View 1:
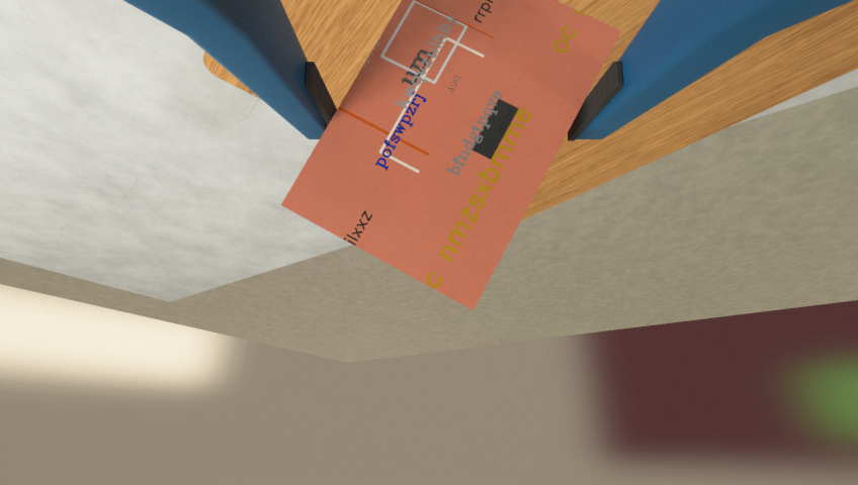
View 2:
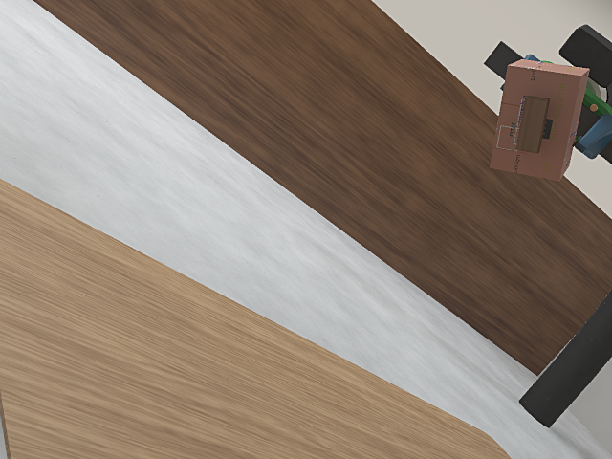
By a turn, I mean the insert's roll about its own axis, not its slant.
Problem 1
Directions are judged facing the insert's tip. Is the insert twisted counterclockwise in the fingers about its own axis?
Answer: Yes
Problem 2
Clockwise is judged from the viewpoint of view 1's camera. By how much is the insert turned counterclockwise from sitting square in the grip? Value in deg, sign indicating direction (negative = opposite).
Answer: -29
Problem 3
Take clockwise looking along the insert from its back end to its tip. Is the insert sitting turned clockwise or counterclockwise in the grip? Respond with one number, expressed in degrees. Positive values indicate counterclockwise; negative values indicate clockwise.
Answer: -29
